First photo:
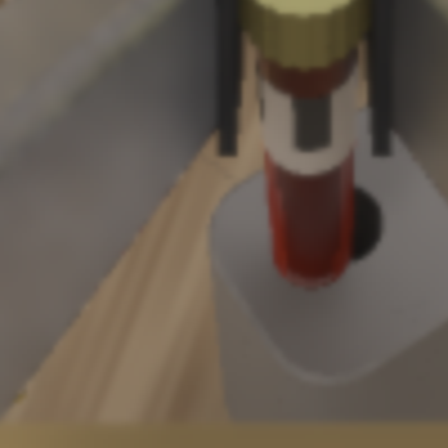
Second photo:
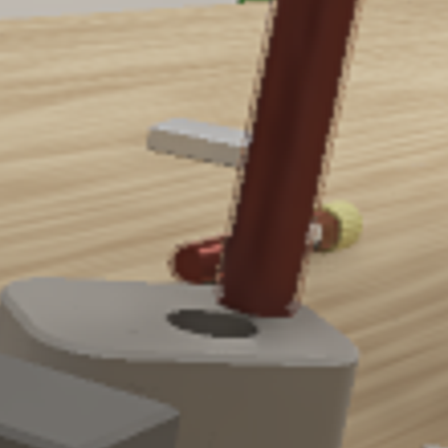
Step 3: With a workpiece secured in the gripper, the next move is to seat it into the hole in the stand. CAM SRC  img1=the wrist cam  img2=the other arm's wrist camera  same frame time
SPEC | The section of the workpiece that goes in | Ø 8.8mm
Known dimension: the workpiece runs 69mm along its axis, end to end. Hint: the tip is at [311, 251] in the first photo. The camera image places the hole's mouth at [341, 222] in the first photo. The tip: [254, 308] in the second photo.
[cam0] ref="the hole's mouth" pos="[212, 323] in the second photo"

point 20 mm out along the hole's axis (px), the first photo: [344, 142]
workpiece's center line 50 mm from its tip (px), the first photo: [306, 56]
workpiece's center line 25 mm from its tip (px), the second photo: [305, 57]
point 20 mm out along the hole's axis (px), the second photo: [245, 125]
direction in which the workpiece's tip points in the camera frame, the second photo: [-0.14, 0.93, 0.34]
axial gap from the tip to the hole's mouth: 1 mm
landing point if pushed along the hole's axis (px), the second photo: [252, 321]
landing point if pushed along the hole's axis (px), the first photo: [311, 256]
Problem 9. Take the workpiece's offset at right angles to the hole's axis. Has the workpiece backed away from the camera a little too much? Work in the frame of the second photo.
Yes
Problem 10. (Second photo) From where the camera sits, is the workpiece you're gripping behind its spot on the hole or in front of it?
Behind
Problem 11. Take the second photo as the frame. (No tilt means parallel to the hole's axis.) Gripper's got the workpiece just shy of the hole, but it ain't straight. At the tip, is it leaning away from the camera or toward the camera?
Toward
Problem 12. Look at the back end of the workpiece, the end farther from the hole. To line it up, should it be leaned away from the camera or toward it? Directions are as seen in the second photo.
Toward it
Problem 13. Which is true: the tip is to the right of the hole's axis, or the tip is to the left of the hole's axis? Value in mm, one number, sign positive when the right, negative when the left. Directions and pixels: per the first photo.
-3
